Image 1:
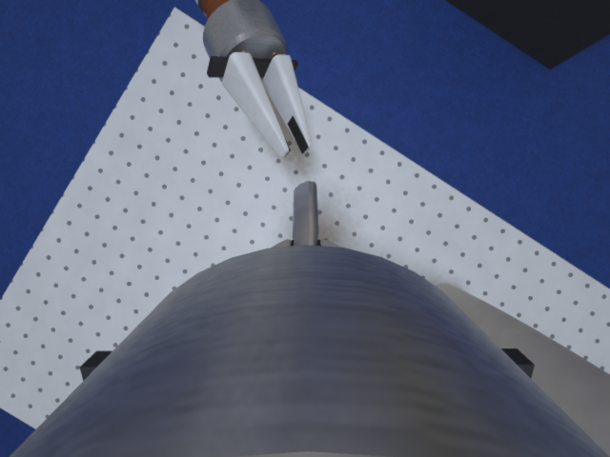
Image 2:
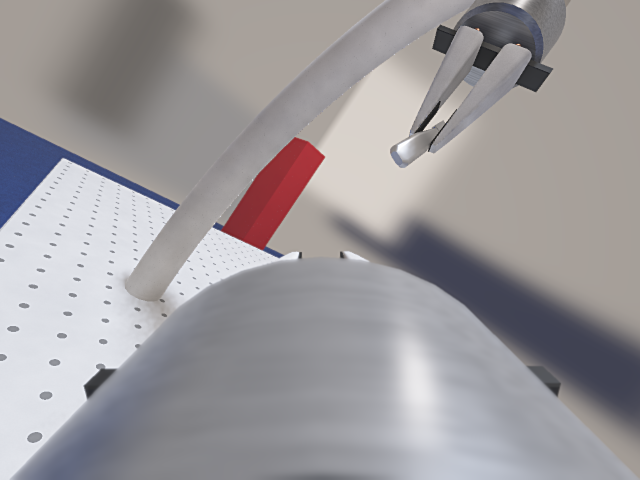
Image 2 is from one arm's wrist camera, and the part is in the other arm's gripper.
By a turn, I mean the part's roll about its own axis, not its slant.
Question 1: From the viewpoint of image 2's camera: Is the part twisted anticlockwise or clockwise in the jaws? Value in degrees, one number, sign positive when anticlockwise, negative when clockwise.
-29

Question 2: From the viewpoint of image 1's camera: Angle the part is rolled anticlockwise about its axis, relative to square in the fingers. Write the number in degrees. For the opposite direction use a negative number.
29

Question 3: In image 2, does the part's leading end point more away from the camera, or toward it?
toward
